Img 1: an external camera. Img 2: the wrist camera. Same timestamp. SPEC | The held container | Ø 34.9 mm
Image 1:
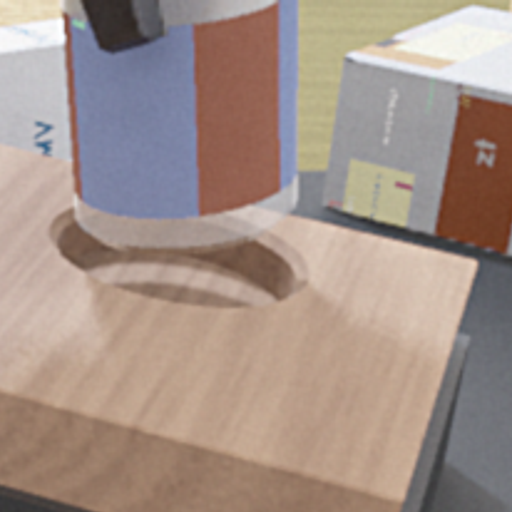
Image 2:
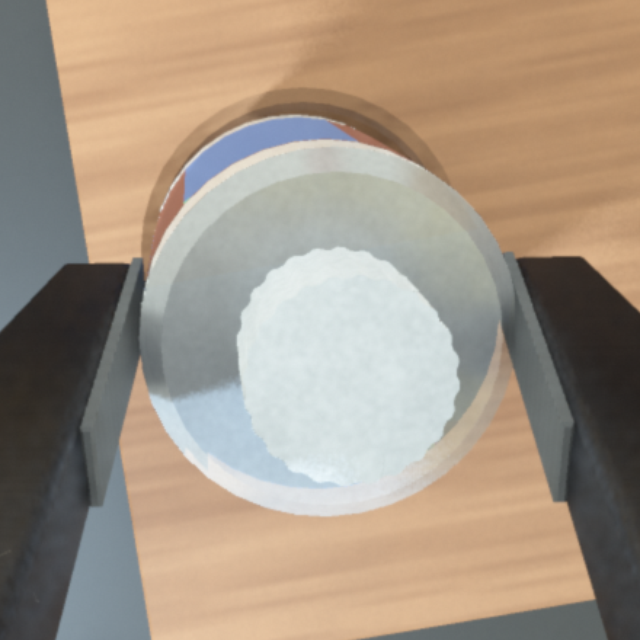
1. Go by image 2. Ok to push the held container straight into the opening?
No. Tilt the held container's back end 6 degrees left and 13 degrees toward the top of the picture, pivoting on its leading end. Then slide it straight in.
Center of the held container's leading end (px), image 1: x=185, y=216
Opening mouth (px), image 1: x=178, y=250
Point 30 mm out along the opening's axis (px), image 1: x=221, y=63
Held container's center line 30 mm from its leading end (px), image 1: x=178, y=25
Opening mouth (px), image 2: x=302, y=248
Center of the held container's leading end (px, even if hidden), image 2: x=292, y=251
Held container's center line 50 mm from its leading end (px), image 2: x=342, y=361
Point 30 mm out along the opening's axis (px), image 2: x=298, y=238
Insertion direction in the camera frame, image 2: [0.02, 0.04, 1.00]
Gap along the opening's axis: 5.2 mm
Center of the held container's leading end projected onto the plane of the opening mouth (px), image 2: x=293, y=252
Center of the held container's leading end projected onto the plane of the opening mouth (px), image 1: x=178, y=247
